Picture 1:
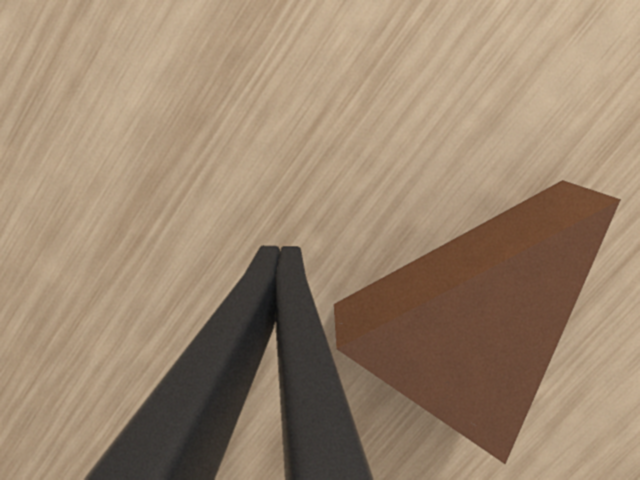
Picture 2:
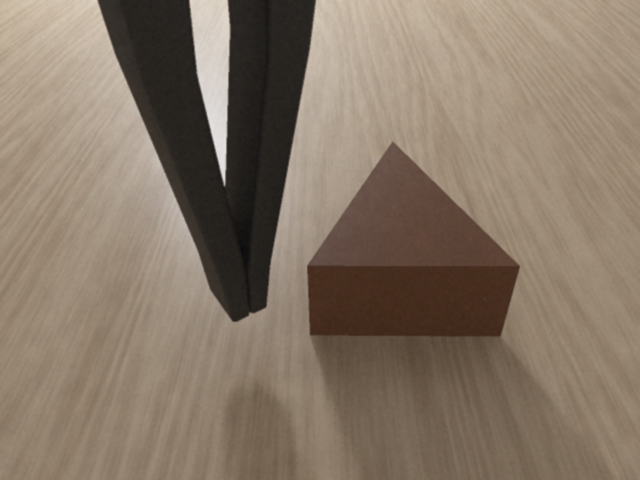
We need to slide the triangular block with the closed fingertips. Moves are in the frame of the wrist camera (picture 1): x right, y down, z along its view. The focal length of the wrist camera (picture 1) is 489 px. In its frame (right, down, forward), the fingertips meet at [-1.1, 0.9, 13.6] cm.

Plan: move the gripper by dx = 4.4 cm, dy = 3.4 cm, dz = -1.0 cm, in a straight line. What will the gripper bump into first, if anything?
The triangular block

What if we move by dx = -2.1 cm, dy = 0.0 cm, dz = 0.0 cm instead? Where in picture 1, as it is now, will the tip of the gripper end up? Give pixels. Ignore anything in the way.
[205, 272]
